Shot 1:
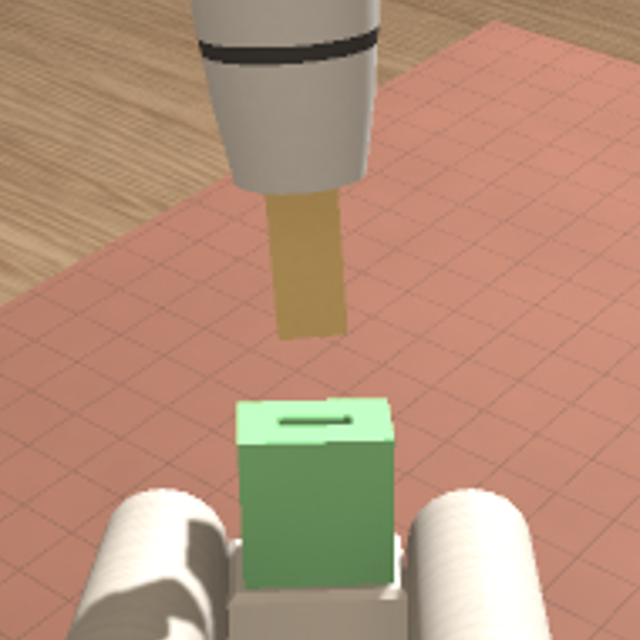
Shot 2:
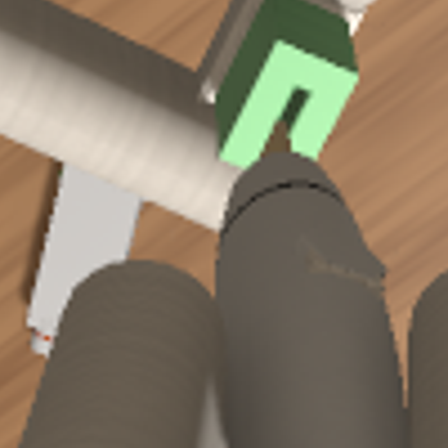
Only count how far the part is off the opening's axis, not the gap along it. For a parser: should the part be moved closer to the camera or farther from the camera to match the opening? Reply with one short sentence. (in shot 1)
It should be moved farther from the camera.
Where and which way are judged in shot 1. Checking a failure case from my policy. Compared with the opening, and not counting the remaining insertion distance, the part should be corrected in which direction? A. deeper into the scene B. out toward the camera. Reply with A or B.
A
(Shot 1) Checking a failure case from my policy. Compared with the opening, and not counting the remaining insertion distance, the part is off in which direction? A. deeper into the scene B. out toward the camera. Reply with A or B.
B
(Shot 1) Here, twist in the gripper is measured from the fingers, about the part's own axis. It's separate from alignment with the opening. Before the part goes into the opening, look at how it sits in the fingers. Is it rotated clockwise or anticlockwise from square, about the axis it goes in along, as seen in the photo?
It's rotated clockwise from square.
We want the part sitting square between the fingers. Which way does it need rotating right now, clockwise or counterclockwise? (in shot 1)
It needs rotating counterclockwise, by 26°.
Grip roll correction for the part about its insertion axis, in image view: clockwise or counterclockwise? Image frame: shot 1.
counterclockwise
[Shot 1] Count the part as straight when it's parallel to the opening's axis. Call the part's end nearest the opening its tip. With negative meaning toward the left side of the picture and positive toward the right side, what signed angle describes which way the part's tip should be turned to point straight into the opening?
-3°
